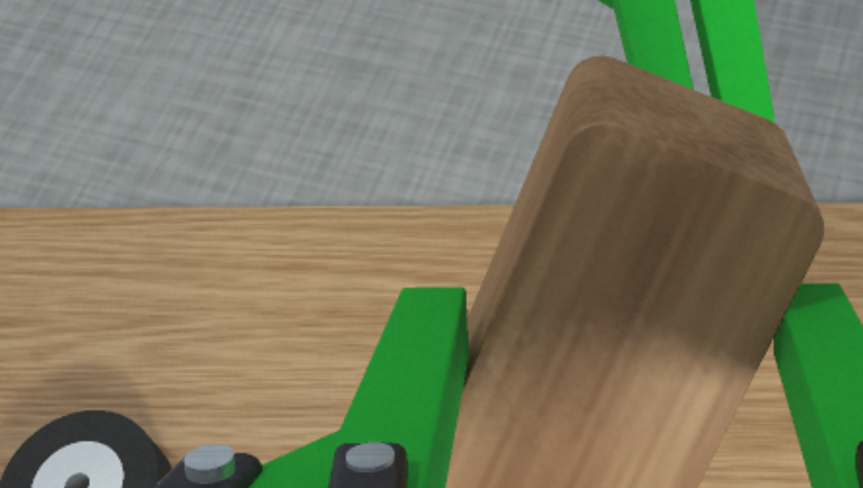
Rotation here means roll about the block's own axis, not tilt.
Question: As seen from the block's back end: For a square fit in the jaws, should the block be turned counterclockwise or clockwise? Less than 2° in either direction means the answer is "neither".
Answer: Counterclockwise
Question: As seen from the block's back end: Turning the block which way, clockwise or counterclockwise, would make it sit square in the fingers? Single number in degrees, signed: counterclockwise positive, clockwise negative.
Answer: 23
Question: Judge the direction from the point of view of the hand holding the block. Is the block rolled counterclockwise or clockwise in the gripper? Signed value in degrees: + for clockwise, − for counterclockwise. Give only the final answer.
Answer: 23
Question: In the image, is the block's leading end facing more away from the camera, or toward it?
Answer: Away
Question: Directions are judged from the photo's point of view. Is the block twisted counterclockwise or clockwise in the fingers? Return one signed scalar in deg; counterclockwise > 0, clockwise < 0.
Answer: -23
